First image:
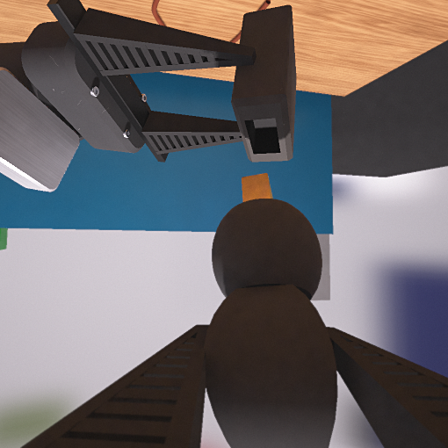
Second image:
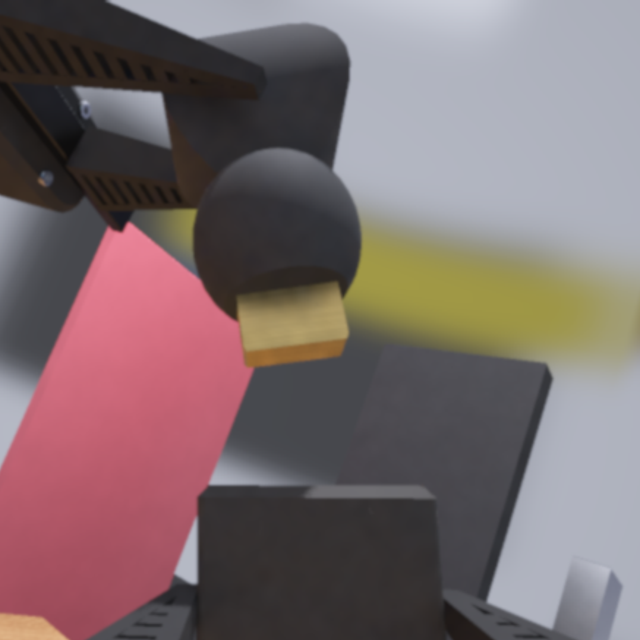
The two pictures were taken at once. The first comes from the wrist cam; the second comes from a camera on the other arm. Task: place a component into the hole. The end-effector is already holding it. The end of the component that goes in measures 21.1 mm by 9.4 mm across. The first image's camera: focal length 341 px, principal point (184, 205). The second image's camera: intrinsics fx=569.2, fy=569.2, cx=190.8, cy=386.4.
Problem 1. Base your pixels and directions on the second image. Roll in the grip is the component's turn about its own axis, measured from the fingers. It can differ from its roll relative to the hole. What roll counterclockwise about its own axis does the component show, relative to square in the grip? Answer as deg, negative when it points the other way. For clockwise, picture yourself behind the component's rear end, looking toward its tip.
13
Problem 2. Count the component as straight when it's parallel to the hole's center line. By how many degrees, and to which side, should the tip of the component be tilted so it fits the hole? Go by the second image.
8° to the left
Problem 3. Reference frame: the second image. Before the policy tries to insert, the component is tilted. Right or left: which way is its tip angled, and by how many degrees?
Right, 8 degrees
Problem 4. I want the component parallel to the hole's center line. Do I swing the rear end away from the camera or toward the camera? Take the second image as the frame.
toward
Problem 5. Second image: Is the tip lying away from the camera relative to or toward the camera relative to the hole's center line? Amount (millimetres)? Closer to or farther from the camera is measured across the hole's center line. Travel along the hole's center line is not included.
0.3 mm away
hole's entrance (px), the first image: (263, 137)
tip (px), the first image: (258, 190)
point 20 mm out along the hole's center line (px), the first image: (259, 178)
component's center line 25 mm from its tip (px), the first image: (264, 249)
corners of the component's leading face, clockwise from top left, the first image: (242, 177), (267, 172), (273, 203), (251, 206)
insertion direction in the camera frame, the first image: [0.17, -0.90, 0.40]
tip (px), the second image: (295, 353)
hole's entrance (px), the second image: (313, 485)
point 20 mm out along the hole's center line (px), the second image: (310, 386)
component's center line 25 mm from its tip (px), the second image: (276, 252)
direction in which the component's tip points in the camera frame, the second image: [0.10, 0.93, -0.36]
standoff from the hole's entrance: 27.1 mm
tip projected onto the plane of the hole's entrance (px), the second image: (298, 485)
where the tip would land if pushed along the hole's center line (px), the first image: (263, 133)
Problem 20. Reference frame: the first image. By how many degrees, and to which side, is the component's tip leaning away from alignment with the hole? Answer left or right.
8 degrees, left
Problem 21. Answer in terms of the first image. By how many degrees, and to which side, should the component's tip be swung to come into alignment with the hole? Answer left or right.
8 degrees, right
